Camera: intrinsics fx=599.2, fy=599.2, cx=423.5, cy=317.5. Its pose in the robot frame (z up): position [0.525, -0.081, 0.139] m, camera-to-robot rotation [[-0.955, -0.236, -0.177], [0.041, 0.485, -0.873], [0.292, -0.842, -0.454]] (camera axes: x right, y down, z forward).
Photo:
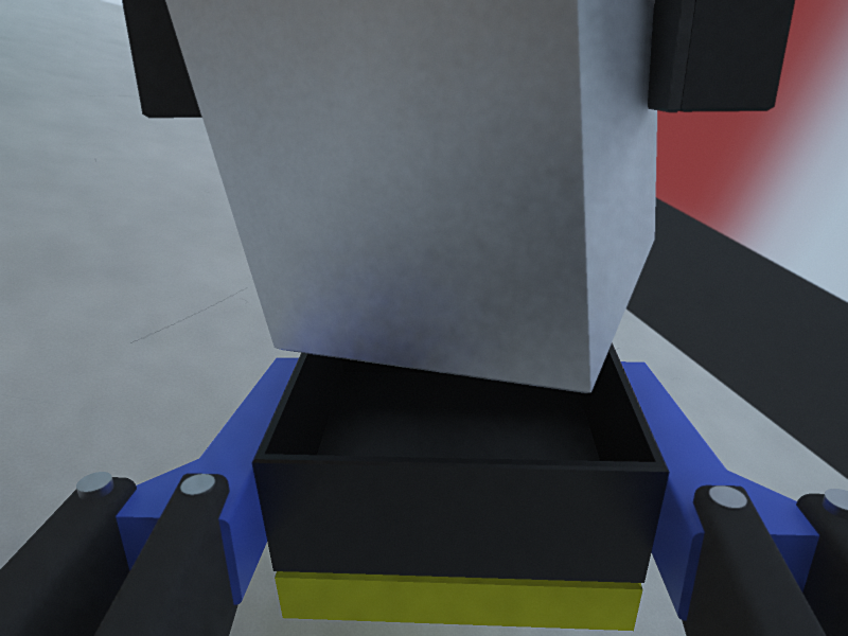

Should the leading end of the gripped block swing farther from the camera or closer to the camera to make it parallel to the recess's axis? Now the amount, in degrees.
0°

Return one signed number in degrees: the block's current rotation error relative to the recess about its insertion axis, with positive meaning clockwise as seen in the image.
24

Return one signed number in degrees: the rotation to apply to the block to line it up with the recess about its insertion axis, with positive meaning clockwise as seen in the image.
-24
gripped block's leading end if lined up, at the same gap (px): (457, 296)
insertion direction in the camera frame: [0.02, 0.88, 0.47]
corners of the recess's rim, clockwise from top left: (335, 289), (583, 291), (656, 462), (264, 454)

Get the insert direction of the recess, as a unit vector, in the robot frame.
[-0.31, 0.02, -0.95]
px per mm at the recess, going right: 5.1

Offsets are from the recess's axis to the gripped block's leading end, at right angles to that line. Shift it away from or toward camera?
Toward
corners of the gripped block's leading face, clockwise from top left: (282, 350), (419, 238), (649, 244), (586, 393)
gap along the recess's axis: 12.8 mm

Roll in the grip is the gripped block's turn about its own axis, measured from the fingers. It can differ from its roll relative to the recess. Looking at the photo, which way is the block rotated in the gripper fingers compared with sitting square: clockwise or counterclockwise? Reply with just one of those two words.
clockwise

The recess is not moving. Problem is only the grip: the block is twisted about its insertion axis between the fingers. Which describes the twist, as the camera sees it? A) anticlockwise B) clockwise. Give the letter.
B
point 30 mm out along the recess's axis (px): (458, 205)

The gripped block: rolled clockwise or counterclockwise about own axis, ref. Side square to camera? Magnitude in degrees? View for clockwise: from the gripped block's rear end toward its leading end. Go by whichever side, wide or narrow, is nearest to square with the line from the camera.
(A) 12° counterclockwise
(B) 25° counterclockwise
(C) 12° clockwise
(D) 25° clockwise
D

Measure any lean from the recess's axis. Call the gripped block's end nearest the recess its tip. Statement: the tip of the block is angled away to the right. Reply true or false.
true

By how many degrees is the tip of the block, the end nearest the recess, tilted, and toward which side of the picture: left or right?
8° to the right

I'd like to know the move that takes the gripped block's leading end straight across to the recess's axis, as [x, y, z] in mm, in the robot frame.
[3.8, 0.9, -1.2]

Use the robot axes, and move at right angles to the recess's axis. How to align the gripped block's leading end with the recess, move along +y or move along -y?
+y

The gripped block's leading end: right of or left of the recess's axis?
right
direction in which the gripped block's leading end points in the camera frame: [0.15, 0.88, 0.45]
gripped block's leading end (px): (478, 293)
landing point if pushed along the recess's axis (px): (477, 352)
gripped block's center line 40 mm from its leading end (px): (449, 63)

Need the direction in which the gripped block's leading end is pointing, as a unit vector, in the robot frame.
[-0.44, 0.04, -0.90]

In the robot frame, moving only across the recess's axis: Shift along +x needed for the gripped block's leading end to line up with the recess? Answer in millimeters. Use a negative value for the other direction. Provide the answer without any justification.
3.8
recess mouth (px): (457, 355)
